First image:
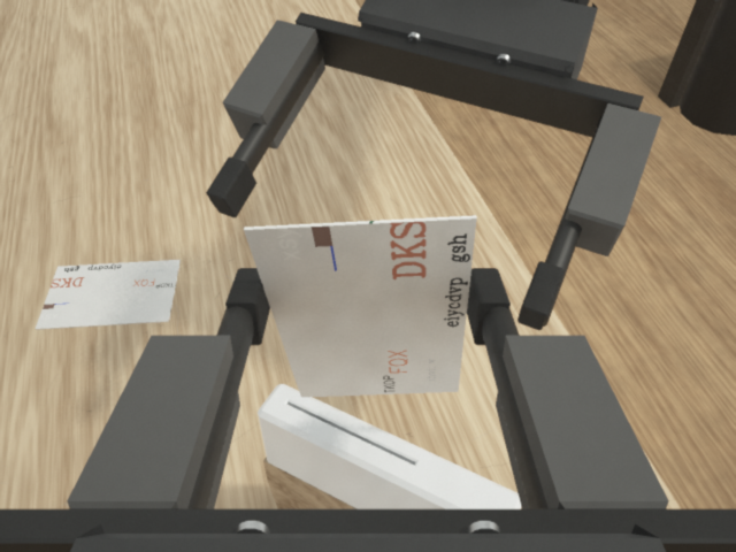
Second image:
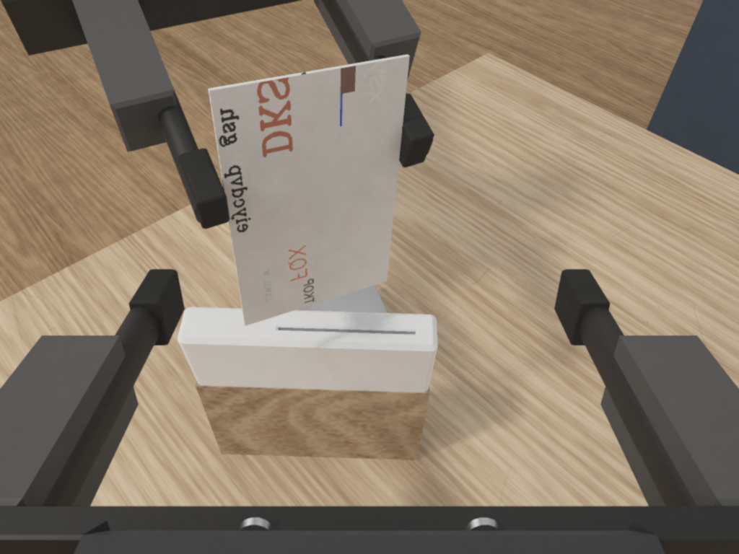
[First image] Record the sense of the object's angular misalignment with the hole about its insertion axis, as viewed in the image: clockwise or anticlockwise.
anticlockwise
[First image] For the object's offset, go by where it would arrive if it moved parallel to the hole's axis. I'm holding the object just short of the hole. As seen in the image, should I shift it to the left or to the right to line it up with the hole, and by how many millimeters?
To the left, 10.5 mm
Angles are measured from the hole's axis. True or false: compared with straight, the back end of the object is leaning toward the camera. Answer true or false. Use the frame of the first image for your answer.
true
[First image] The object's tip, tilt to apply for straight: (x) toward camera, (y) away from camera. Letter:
x
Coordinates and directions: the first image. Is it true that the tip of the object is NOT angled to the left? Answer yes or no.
yes
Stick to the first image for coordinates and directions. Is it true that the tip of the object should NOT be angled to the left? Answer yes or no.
no
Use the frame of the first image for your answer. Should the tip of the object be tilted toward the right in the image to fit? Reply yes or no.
no
